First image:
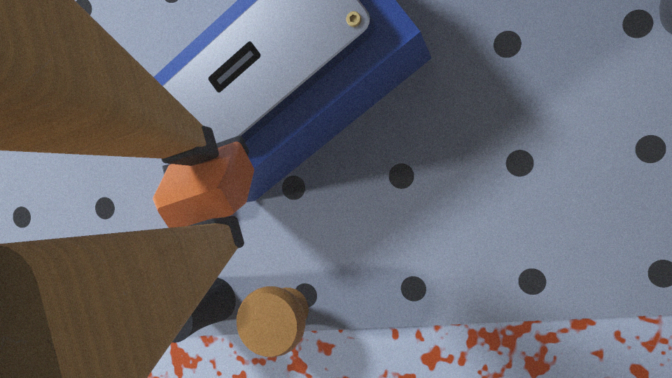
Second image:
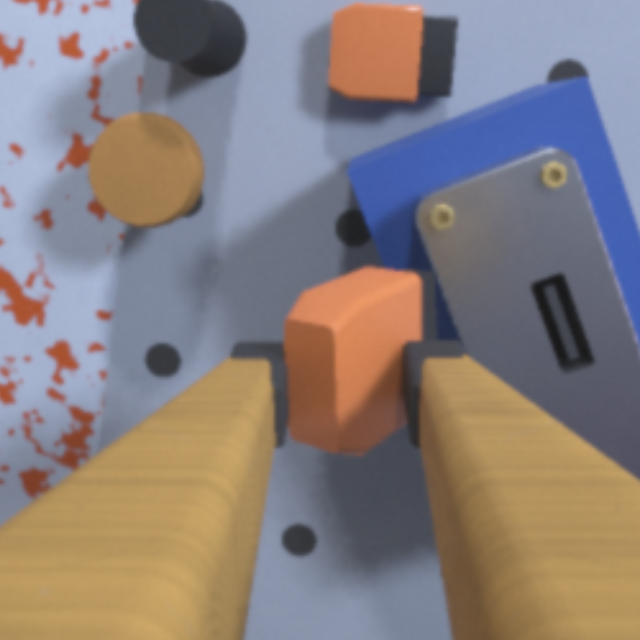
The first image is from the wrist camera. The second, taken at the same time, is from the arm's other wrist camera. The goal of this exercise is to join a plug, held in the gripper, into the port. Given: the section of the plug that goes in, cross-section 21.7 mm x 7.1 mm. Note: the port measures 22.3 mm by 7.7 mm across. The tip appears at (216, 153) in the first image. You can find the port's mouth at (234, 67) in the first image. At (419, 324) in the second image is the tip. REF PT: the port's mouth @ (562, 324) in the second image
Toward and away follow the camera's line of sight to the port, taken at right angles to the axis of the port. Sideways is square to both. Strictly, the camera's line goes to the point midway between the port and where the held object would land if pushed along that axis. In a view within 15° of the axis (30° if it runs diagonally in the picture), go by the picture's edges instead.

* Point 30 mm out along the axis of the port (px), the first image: (196, 52)
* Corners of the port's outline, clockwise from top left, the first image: (207, 78), (250, 40), (261, 55), (218, 93)
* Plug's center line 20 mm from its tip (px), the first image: (205, 184)
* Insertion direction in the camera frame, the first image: [0.24, -0.04, 0.97]
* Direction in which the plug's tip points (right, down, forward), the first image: [0.01, -0.54, 0.84]
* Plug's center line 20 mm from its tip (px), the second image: (362, 356)
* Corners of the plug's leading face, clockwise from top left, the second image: (402, 267), (436, 271), (436, 382), (404, 374)
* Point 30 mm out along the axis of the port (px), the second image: (604, 369)
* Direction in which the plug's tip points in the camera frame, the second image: [0.60, -0.20, 0.77]
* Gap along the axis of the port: 23 mm
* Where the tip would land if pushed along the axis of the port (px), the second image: (412, 296)
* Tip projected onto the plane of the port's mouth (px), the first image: (243, 154)

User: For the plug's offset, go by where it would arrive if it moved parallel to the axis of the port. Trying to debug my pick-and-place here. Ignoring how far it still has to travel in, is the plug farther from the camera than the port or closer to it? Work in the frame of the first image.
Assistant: Closer

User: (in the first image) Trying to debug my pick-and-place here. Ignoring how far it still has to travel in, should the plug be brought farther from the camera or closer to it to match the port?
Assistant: Farther

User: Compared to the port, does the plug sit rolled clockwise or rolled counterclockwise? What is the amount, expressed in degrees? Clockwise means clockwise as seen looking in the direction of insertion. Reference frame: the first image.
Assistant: 20° clockwise

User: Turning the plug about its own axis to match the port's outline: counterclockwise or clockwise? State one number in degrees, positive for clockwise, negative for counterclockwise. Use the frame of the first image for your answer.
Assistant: -20

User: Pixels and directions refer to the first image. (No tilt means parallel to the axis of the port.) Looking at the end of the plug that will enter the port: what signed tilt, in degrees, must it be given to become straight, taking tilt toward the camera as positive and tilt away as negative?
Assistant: 20°

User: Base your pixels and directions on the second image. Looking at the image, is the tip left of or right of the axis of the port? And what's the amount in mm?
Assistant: 25 mm left
